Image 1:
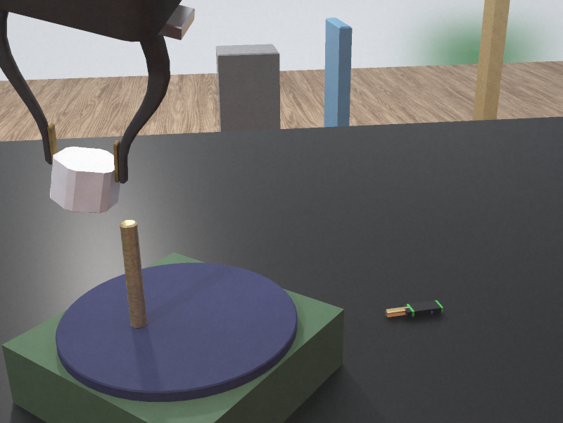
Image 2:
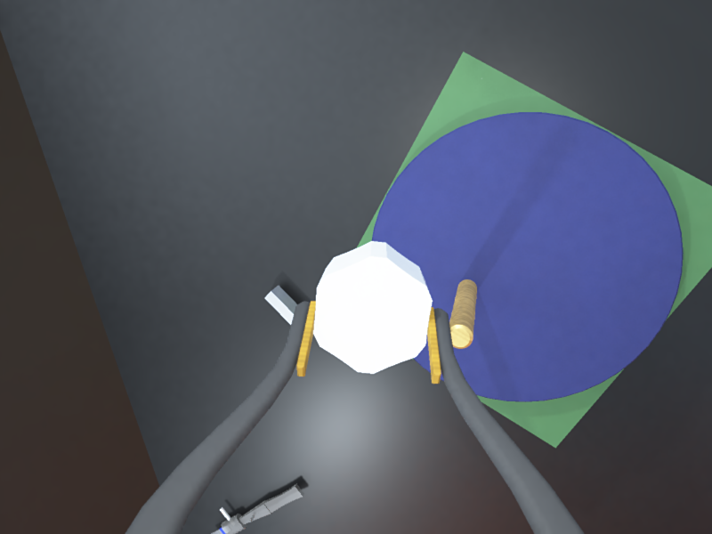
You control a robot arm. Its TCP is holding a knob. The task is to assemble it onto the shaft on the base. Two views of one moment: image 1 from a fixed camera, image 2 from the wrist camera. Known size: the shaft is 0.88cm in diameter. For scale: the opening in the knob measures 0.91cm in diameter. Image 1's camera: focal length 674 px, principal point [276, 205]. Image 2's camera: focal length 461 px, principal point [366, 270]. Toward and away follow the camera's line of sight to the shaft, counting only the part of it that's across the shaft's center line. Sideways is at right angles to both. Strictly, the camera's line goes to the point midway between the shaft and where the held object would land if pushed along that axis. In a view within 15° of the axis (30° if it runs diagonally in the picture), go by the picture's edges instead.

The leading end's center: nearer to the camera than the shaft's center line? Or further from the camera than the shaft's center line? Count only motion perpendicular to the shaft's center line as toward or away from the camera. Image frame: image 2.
Nearer
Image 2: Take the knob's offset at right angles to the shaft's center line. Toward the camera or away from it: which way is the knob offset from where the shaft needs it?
Toward
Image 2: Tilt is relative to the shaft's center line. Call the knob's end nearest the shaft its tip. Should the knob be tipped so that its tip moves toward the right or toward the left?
Its tip should move toward the right.
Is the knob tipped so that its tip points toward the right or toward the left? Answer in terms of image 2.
Its tip points toward the left.
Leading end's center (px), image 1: [84, 198]
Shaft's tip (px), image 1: [128, 222]
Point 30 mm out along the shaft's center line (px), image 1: [122, 167]
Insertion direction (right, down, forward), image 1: [0.01, 0.92, 0.38]
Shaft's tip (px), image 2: [459, 337]
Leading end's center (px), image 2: [372, 293]
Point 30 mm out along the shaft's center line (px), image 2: [453, 378]
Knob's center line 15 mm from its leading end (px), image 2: [372, 307]
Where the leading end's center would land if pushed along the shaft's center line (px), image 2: [377, 288]
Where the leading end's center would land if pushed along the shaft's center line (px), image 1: [85, 209]
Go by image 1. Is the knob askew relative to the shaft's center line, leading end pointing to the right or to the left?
Left
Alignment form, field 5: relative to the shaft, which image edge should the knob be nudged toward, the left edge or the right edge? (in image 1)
Right edge
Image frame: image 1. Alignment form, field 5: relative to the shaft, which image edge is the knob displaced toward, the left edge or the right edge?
Left edge
